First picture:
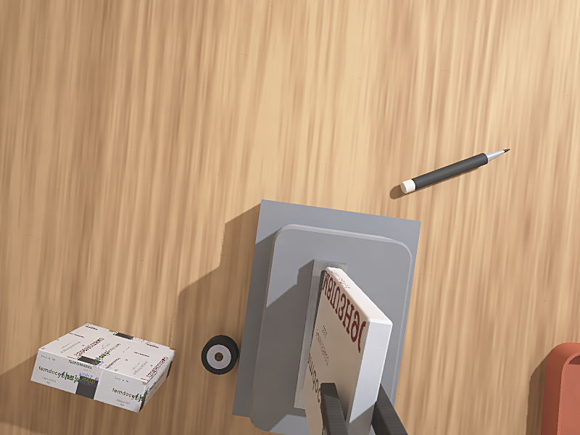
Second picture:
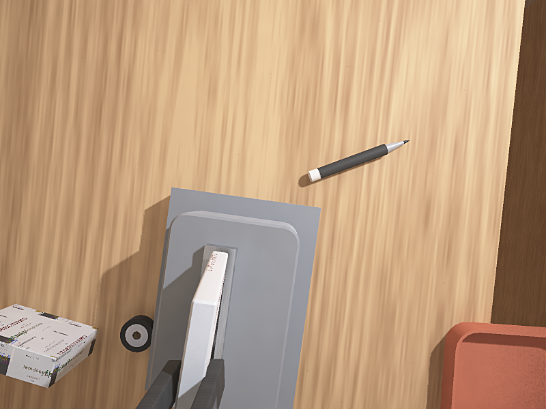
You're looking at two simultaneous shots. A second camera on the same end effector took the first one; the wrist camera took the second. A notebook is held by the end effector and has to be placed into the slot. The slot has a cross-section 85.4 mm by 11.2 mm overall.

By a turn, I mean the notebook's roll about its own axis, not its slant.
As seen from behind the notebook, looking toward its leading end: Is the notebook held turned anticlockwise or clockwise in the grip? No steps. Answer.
clockwise

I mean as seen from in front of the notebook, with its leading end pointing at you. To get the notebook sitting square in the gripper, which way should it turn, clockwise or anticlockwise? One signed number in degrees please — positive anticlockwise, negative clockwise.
-11.8
